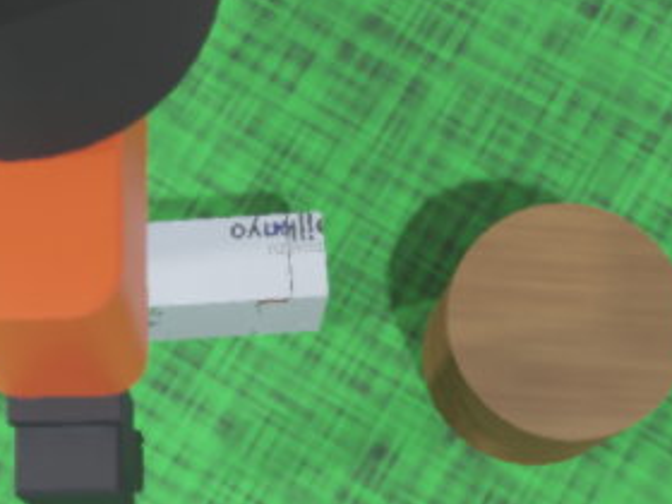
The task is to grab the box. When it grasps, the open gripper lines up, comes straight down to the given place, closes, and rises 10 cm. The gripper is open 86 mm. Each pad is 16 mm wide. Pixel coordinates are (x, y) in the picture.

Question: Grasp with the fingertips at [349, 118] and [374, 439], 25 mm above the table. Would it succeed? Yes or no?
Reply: No
